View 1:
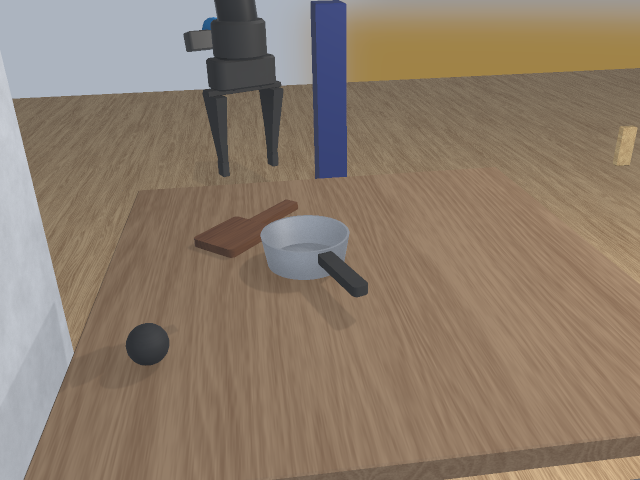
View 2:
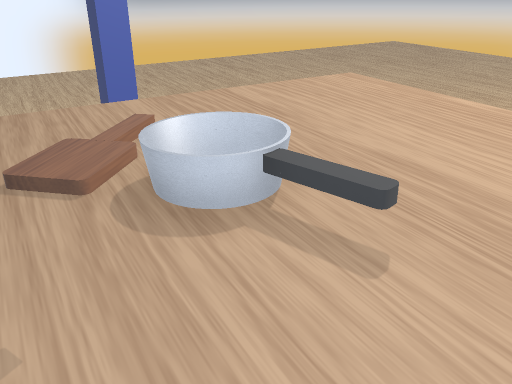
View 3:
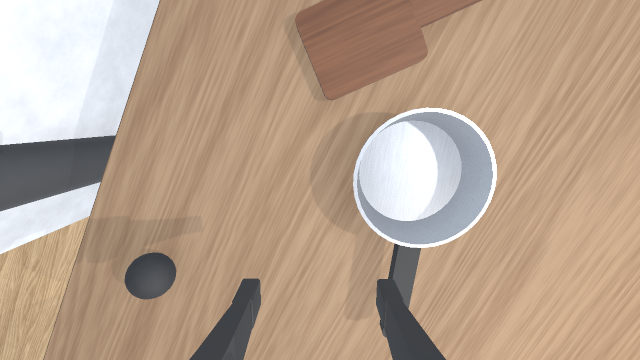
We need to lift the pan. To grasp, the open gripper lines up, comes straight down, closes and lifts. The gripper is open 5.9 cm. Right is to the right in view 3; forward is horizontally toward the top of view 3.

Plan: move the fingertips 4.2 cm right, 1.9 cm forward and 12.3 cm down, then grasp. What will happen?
The fingers miss it, and close on air.

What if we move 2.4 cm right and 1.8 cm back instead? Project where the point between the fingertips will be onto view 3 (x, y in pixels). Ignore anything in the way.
(363, 323)

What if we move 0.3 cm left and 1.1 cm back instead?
(312, 310)
